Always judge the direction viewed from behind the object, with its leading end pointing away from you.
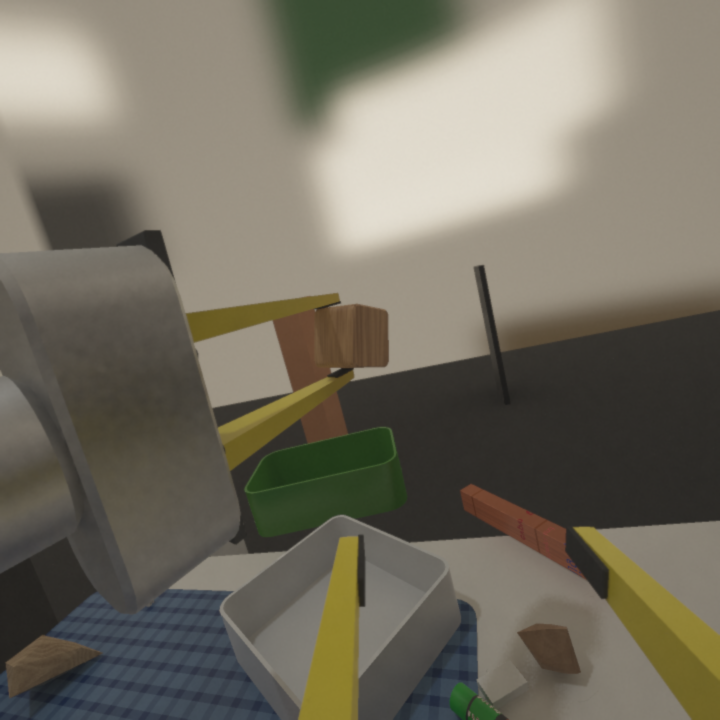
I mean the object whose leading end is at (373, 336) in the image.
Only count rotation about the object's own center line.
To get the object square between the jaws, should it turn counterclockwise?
no
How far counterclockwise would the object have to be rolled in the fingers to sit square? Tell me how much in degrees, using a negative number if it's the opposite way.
-17
